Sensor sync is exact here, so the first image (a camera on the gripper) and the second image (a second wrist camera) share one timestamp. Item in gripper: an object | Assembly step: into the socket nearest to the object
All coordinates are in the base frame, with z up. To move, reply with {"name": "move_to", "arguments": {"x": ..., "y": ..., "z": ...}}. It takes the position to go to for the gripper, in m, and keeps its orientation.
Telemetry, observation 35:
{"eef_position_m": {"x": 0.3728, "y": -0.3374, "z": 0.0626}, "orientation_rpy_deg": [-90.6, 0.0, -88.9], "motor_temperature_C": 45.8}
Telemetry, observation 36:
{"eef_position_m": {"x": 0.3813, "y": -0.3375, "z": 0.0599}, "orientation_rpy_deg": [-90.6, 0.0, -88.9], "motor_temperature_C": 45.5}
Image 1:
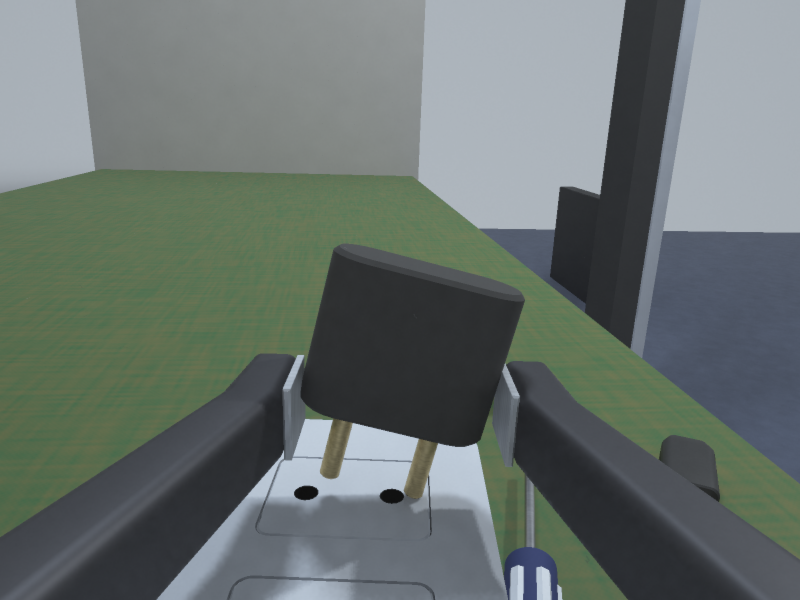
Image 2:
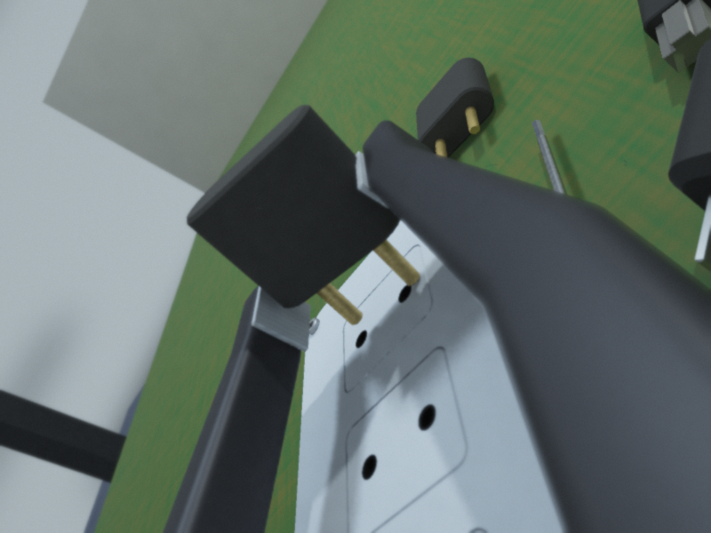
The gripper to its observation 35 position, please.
{"name": "move_to", "arguments": {"x": 0.3728, "y": -0.3374, "z": 0.0626}}

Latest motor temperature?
45.5 C

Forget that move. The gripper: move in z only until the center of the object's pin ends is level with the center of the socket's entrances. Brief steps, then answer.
Now at {"x": 0.3813, "y": -0.3375, "z": 0.0599}
Move by {"x": 0.0000, "y": 0.0000, "z": -0.0027}
x: 0.3813 + 0.0000 = 0.3813
y: -0.3375 + 0.0000 = -0.3375
z: 0.0599 - 0.0027 = 0.0572
Answer: {"name": "move_to", "arguments": {"x": 0.3813, "y": -0.3375, "z": 0.0572}}
